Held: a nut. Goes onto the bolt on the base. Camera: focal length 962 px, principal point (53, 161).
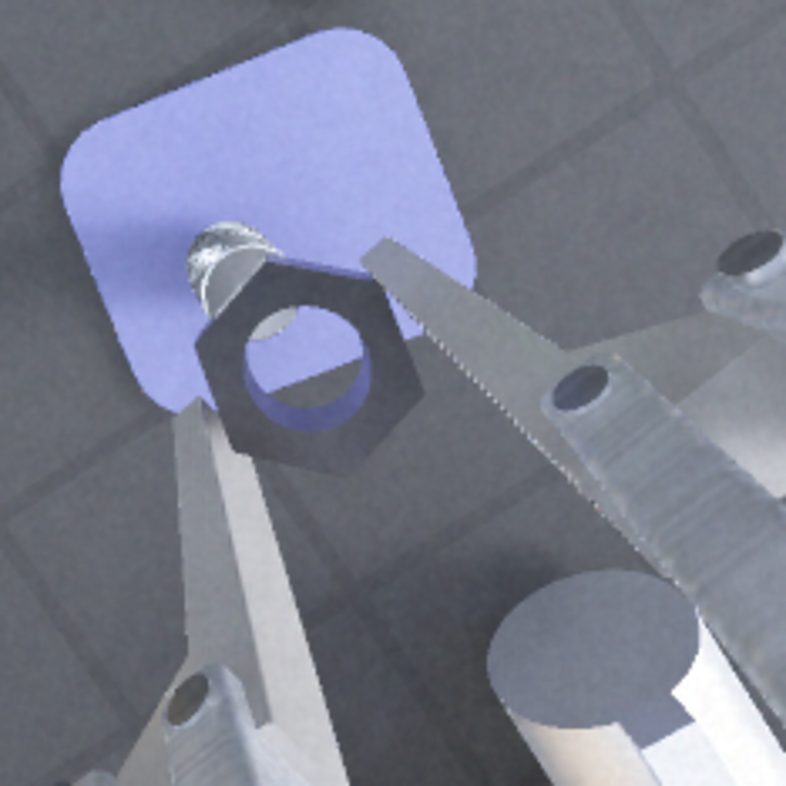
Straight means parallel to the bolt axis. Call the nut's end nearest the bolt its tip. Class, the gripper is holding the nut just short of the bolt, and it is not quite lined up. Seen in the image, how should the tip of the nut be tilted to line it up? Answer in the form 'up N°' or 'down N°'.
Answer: up 6°
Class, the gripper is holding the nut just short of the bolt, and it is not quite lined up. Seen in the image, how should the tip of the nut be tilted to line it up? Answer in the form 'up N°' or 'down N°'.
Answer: up 6°
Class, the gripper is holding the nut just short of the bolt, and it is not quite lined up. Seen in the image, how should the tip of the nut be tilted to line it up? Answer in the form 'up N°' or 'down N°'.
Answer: up 6°
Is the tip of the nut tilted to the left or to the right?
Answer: The tip is tilted to the right.
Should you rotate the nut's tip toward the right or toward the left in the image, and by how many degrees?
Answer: Toward the left, 11°
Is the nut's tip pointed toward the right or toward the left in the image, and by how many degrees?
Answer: Toward the right, 11°
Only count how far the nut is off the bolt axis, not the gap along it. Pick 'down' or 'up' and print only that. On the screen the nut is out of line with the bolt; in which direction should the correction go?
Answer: up
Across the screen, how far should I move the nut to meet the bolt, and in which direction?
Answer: 6 mm to the left
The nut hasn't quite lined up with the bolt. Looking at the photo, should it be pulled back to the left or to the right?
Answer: It should be pulled back to the left.
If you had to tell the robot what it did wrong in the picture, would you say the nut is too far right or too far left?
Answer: I'd say it's too far right.
